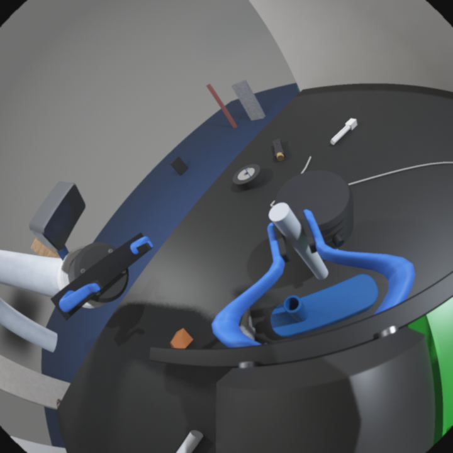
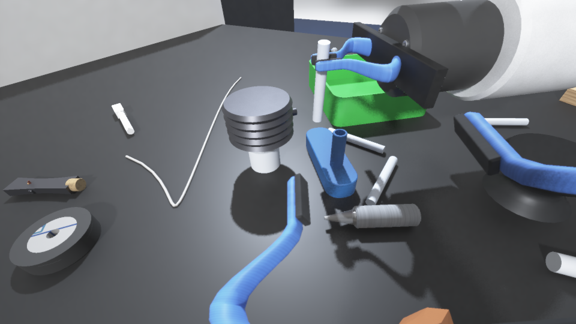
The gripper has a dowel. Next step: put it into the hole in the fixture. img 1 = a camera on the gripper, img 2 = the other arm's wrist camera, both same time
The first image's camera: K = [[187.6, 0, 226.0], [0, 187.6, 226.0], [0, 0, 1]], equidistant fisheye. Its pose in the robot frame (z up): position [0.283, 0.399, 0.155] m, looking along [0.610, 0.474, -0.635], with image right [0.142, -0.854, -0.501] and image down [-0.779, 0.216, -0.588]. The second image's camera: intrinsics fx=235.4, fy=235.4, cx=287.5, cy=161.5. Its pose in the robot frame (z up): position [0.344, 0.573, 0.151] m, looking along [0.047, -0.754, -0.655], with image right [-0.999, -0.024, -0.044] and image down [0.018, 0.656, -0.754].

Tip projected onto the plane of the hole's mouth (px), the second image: (317, 120)
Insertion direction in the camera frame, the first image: [0.50, 0.59, 0.63]
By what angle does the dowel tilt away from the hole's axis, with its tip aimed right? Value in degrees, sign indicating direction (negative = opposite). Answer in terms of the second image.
-3
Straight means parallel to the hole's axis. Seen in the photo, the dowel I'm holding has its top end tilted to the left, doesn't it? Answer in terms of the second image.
No
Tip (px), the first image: (321, 273)
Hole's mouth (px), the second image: (340, 132)
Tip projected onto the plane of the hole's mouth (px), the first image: (321, 273)
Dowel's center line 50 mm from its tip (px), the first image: (291, 228)
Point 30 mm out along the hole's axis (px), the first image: (277, 287)
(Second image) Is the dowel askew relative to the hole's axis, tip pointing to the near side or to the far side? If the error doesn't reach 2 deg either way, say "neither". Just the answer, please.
Far side
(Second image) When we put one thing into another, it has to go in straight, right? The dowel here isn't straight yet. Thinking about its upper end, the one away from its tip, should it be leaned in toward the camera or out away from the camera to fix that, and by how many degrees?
Out away from the camera, 8 degrees.
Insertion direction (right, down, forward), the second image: [0.04, 0.75, 0.65]
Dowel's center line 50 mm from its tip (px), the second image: (322, 59)
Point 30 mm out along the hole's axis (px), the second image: (344, 95)
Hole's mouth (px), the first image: (292, 303)
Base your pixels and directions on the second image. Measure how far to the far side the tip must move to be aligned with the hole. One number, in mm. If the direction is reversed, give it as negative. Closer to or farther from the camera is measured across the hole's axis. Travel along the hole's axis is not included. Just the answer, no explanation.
-16
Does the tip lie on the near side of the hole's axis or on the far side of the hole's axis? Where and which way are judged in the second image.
Far side
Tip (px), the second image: (317, 119)
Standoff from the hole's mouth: 1 mm
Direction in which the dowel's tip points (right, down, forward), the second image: [0.02, 0.66, 0.76]
